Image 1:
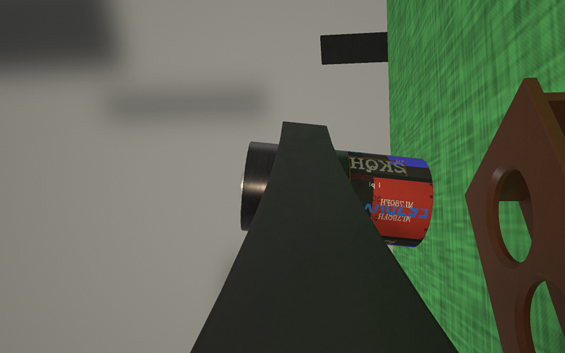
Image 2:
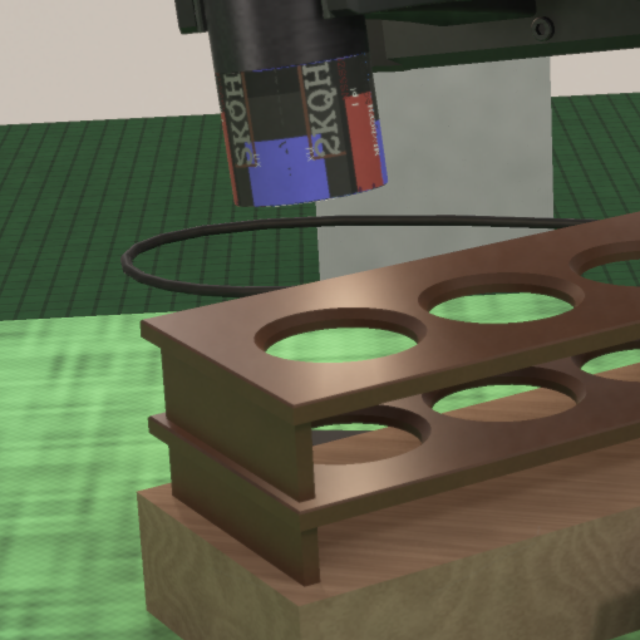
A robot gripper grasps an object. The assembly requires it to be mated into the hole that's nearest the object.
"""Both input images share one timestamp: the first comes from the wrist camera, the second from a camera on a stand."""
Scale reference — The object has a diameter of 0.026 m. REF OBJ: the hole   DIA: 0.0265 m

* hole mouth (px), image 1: [506, 215]
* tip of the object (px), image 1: [415, 202]
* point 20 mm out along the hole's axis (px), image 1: [433, 215]
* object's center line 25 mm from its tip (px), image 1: [331, 194]
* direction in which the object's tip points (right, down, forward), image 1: [0.99, 0.10, 0.01]
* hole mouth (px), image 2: [340, 334]
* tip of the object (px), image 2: [311, 194]
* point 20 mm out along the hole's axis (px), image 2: [334, 221]
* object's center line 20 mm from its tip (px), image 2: [294, 75]
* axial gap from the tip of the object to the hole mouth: 24.8 mm
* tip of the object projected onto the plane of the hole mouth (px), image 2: [319, 334]
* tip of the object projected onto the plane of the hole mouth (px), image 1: [505, 202]

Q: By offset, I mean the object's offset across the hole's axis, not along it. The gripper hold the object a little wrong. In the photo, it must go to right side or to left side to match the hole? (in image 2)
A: Right side

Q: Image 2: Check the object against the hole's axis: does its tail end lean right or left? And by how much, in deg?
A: 5 deg left

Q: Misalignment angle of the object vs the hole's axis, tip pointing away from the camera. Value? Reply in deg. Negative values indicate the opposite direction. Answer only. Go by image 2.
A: -9

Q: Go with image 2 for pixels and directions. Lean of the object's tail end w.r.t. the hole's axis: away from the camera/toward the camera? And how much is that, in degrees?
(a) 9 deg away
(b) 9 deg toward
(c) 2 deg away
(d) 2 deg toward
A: a

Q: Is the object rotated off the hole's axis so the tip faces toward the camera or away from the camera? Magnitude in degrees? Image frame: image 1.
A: 8 deg away

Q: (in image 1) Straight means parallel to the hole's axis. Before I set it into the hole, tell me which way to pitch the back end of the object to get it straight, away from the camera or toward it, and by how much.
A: Away from the camera by 8°

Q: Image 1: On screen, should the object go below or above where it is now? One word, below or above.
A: below

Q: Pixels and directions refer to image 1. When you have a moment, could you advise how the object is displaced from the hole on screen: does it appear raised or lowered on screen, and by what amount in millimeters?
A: Raised, 3.6 mm
